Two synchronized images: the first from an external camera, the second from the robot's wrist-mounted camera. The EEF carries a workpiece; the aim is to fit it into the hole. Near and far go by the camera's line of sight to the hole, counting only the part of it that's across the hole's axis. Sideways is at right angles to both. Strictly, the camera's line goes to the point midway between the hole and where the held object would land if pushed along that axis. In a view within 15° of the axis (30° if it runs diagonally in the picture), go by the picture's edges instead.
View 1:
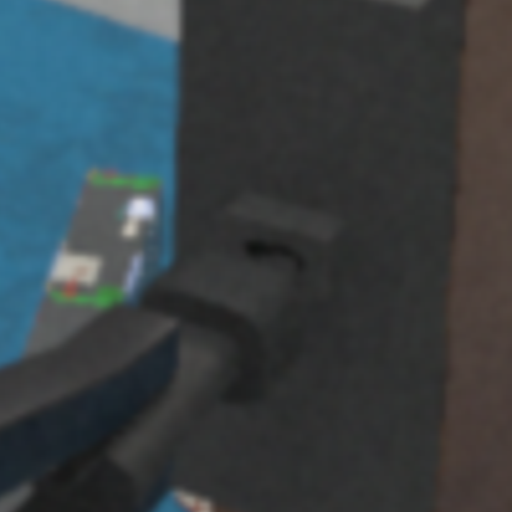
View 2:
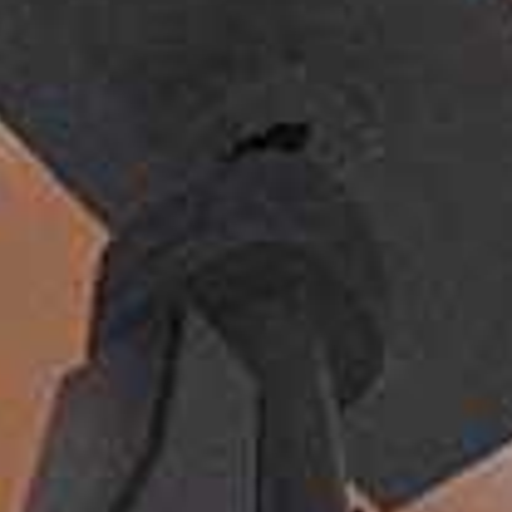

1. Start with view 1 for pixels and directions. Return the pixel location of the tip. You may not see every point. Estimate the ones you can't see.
(283, 260)
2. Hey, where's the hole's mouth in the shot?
(273, 256)
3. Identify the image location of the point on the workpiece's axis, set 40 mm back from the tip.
(181, 366)
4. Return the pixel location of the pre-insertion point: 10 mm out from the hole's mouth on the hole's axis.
(248, 279)
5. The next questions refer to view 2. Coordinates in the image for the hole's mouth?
(261, 157)
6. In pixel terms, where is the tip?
(244, 170)
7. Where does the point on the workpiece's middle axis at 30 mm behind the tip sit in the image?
(240, 340)
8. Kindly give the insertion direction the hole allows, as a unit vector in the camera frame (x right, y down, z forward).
[-0.01, -0.56, 0.83]
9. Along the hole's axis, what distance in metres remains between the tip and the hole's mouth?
0.0002 m
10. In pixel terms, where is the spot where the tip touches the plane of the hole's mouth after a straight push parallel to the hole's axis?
(244, 169)
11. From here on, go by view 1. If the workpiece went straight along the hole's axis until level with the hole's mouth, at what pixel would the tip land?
(284, 260)
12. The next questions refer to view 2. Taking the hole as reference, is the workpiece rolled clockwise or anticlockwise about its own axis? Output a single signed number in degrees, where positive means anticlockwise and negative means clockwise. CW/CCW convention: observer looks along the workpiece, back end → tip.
-2.5
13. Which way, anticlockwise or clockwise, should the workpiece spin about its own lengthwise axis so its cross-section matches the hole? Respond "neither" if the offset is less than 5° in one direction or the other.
neither
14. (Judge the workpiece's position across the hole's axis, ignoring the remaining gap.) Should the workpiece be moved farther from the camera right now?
No
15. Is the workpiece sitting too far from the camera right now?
Yes
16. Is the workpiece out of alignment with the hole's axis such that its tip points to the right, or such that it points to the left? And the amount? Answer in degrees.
Right, 1.5°
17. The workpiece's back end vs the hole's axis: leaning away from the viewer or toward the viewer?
Toward
